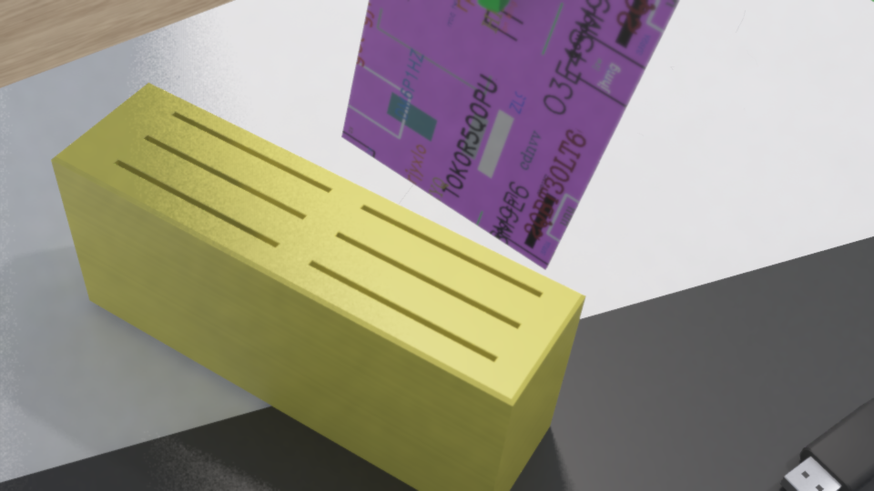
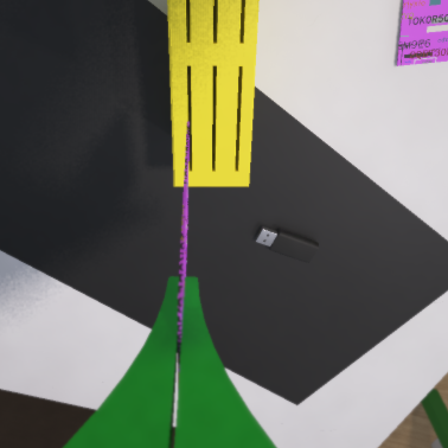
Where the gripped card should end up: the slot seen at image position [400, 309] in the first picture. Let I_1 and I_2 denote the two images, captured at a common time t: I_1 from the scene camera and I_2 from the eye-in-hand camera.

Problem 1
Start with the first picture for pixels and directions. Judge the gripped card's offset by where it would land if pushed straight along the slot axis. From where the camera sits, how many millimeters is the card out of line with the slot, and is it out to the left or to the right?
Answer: 7 mm, to the right

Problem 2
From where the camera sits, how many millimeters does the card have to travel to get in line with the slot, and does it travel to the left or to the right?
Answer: 7 mm, to the left

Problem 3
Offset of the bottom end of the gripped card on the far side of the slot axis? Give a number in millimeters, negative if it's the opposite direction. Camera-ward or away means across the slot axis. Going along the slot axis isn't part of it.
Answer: -4

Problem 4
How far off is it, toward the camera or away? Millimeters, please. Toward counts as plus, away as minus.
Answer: +4 mm

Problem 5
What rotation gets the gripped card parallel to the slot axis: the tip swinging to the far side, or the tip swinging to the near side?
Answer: near side

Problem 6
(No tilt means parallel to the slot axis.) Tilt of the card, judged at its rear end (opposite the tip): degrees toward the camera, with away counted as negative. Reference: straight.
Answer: 4°

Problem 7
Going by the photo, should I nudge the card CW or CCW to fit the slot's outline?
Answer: Nudge it 2° CCW.

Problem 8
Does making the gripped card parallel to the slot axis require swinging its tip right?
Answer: yes

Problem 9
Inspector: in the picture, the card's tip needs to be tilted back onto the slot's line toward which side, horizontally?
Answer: Right
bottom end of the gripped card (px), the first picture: (441, 201)
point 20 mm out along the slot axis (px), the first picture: (404, 257)
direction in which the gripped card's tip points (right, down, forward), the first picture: [-0.20, 0.59, 0.79]
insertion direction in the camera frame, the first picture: [-0.07, 0.66, 0.75]
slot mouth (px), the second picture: (189, 121)
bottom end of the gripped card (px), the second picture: (187, 178)
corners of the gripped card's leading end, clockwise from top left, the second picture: (186, 124), (189, 124), (187, 224), (185, 224)
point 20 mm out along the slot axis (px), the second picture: (188, 137)
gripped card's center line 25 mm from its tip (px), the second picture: (185, 218)
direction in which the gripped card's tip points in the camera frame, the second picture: [-0.03, -0.61, 0.79]
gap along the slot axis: 44 mm
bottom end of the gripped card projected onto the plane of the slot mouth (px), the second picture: (189, 137)
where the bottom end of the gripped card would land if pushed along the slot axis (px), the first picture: (428, 324)
